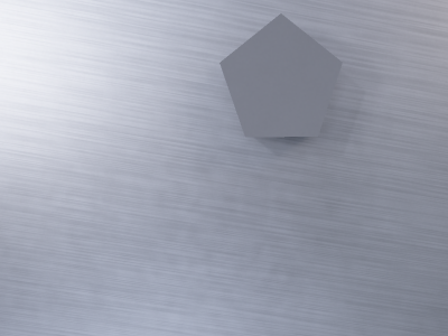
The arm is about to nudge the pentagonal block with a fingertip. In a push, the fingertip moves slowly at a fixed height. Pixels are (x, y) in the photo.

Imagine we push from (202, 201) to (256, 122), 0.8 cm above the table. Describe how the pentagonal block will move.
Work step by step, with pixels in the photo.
In the photo, it goes mostly up.
The center of mass is at (281, 85).
The push's line passes through the center of mass.
Pushing up, through the center of mass, slides it with almost no turn.
Answer: It slides along with almost no turn.
